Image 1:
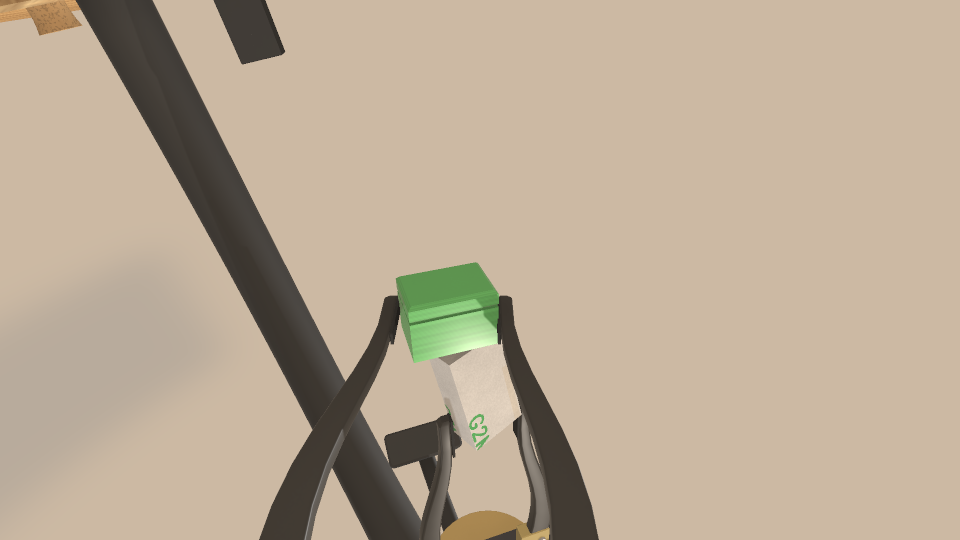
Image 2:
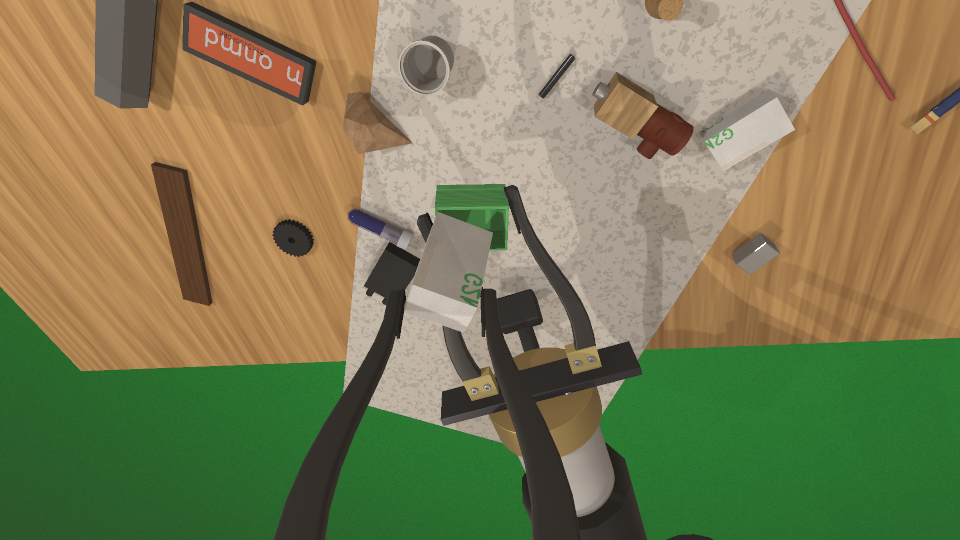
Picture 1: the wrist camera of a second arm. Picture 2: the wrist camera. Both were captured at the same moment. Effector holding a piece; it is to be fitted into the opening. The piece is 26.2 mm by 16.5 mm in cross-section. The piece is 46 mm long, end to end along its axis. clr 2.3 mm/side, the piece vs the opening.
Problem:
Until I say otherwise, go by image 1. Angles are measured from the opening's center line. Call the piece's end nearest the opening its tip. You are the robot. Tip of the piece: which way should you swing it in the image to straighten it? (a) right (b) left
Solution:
a
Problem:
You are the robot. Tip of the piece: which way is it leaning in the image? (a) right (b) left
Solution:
b
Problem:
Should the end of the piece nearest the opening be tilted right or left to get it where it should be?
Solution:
right
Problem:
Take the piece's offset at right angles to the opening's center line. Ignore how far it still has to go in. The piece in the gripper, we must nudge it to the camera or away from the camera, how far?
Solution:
To the camera, 0.9 mm.
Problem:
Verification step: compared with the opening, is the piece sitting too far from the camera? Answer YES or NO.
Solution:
YES
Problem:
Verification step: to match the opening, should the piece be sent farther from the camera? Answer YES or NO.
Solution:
NO
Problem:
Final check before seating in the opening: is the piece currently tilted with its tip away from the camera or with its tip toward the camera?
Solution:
It is tilted with its tip 4° away from the camera.
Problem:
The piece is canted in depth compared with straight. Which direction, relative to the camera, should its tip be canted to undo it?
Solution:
Toward the camera
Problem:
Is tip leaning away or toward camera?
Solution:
away
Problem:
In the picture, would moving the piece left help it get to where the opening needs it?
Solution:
Yes
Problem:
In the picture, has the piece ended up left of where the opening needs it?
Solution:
No
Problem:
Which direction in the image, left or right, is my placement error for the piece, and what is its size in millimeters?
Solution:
Right, 5.7 mm
